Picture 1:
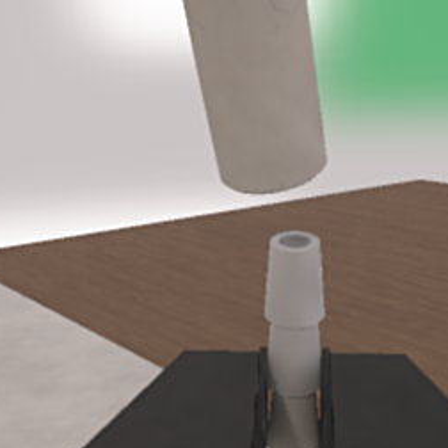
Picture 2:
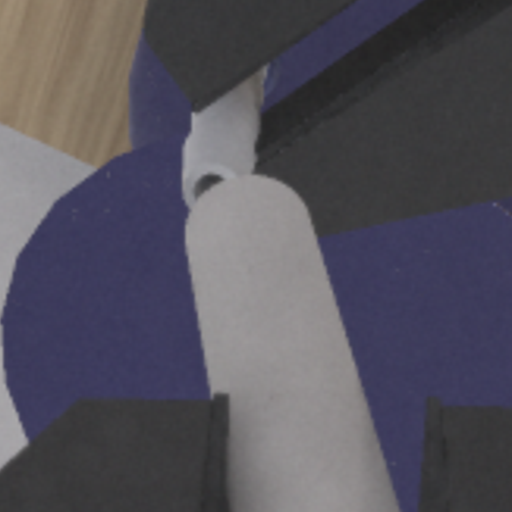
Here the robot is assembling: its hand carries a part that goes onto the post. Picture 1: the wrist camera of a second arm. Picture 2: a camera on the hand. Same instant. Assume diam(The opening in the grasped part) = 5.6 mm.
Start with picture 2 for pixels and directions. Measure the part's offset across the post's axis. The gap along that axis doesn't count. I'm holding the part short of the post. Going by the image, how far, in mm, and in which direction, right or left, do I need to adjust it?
2.7 mm, left
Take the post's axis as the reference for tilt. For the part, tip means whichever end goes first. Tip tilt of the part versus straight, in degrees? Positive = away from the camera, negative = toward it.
-2.5°
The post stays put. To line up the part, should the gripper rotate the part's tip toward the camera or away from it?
Rotate the tip 2.5° away from the camera.
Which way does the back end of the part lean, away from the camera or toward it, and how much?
Away from the camera, 2.5 degrees.
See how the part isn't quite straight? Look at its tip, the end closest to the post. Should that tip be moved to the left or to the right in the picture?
Right
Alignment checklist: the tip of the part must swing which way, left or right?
right
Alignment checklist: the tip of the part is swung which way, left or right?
left
